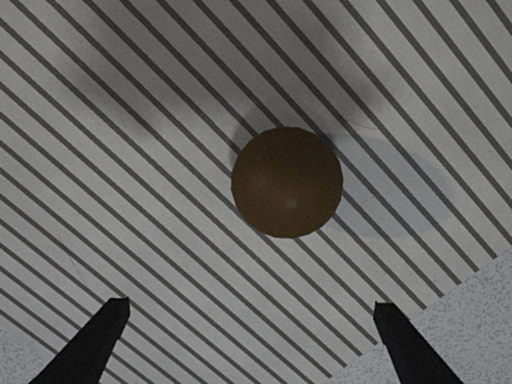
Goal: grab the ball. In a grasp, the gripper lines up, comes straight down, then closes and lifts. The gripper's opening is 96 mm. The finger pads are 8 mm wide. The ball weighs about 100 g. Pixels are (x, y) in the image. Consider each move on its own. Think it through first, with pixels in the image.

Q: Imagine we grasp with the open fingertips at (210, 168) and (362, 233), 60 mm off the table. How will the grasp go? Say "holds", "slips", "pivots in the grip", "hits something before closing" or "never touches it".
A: Way in: clear.
The fingers overlap it by 9 mm from their tips.
They meet a corner or a slope.
That's too steep for friction to hold.
Answer: slips

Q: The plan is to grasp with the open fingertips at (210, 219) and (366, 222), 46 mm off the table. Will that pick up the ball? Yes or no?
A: Way in: clear.
The fingers overlap it by 19 mm from their tips.
They meet a corner or a slope.
That's too steep for friction to hold.
Answer: No

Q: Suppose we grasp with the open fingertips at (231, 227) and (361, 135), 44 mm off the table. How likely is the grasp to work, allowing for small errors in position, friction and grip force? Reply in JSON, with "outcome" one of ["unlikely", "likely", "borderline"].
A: Way in: clear.
The fingers overlap it by 26 mm from their tips.
Width at the pads: 66 mm
Once gripped, the pads press on it about 10° from head-on.
Weight: about 100 g
Center of mass: (286, 182), 1 mm horizontally from the middle of where it's gripped
The pads can hold that.
Answer: {"outcome": "likely"}
